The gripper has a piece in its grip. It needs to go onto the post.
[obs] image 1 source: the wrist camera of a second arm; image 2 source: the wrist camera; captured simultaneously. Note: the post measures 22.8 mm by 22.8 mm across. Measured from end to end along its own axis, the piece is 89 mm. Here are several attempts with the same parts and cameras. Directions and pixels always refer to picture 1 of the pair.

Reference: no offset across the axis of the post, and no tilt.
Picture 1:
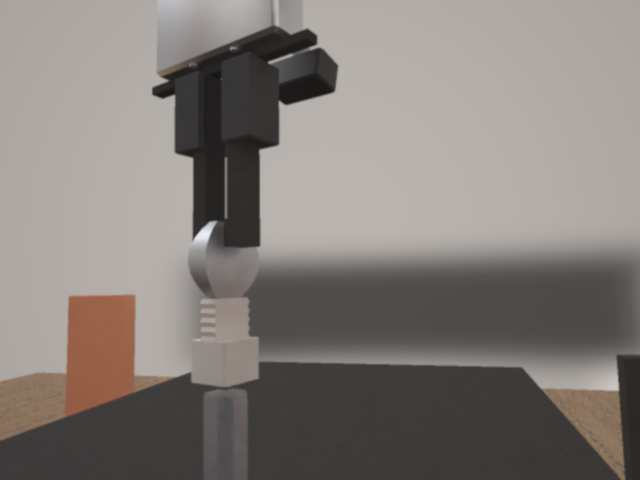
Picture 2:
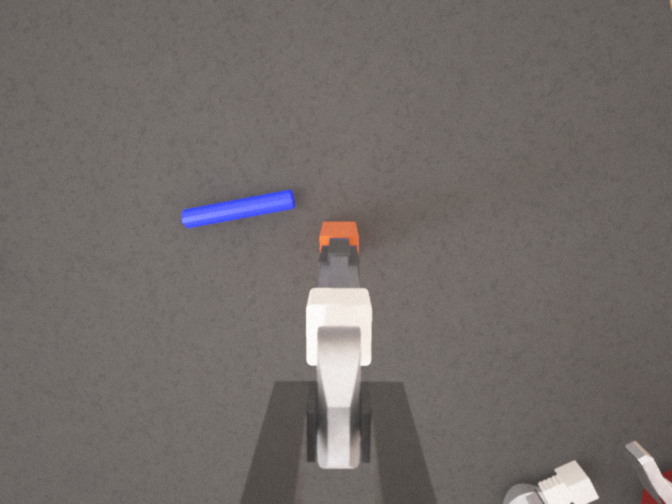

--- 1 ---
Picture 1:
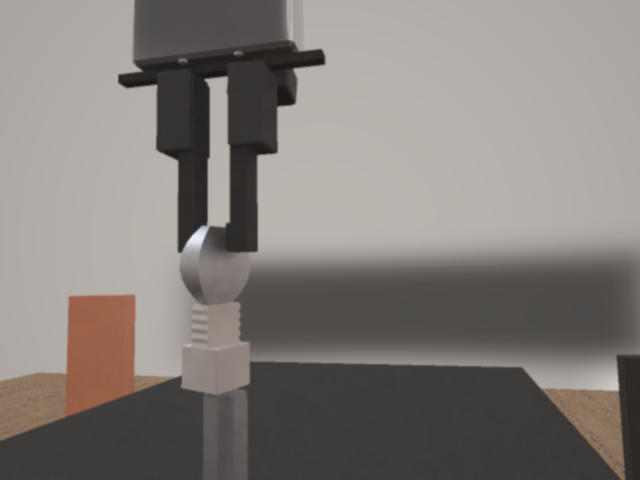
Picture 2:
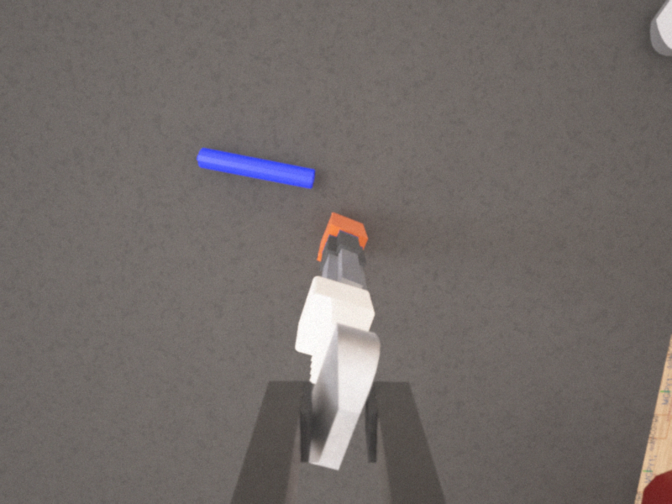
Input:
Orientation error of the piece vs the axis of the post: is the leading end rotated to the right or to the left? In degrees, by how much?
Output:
1° left

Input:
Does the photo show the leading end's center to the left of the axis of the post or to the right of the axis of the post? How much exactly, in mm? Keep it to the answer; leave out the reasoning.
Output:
5.2 mm left

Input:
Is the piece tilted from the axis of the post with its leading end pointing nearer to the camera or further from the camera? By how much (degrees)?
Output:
3° further

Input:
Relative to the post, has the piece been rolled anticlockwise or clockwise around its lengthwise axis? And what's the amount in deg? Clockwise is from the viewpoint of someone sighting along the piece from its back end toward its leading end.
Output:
4° anticlockwise

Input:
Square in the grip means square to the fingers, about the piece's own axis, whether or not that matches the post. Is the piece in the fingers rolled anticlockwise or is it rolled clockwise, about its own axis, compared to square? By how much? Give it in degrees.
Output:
18° clockwise

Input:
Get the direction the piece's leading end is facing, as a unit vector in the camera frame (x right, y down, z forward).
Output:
[0.00, 1.00, -0.04]

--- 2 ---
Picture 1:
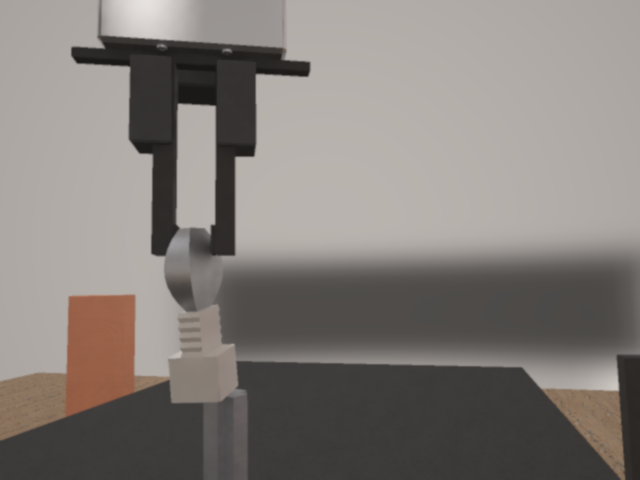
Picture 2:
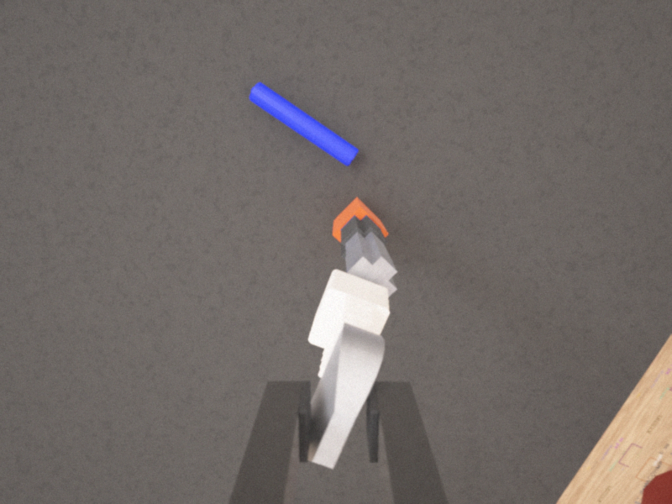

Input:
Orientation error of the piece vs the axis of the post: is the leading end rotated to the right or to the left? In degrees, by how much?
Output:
5° right

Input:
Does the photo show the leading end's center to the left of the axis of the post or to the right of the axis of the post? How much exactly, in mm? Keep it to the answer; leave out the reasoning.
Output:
10.4 mm left

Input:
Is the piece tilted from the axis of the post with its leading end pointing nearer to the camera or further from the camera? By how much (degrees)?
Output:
4° further

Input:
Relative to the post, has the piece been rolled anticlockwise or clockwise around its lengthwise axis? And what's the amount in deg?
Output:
24° anticlockwise

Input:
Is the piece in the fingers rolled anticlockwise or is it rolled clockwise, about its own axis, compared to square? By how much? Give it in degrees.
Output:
20° clockwise

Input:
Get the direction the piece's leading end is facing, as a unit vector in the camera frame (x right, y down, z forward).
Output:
[0.08, 1.00, 0.01]

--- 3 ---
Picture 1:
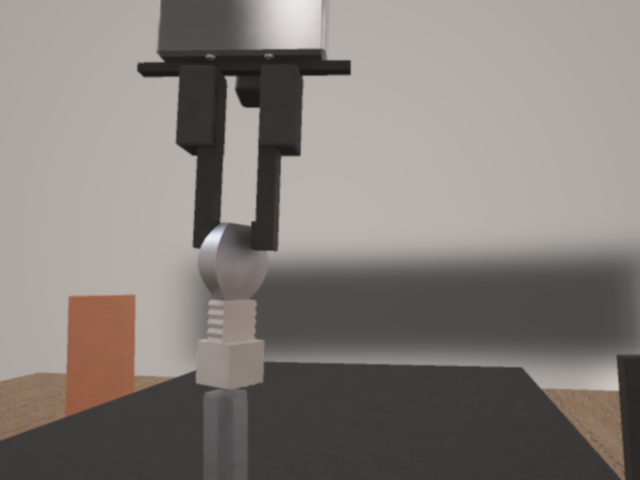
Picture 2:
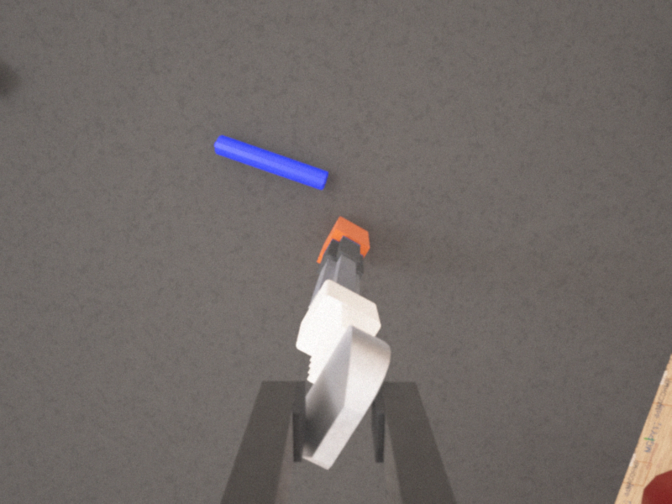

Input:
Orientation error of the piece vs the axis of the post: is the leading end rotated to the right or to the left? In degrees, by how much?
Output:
3° left

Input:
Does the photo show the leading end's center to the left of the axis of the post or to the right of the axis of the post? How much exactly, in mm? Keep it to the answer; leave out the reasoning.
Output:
2.3 mm right

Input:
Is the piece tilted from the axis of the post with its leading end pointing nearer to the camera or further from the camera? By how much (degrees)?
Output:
1° further

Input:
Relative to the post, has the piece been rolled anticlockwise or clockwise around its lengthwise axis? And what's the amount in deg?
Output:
0°

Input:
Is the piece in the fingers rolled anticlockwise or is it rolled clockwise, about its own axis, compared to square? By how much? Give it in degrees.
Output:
29° clockwise

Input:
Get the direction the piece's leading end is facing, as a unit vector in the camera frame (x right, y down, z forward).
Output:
[-0.03, 1.00, -0.08]
